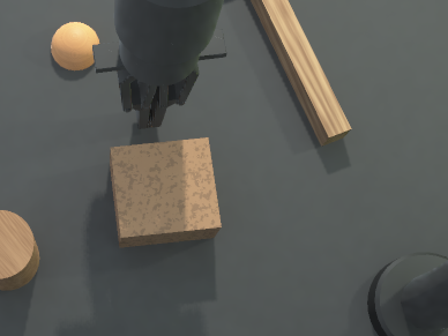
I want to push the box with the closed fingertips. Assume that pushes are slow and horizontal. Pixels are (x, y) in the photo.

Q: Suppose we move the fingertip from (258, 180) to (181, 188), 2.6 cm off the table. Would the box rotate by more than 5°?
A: No
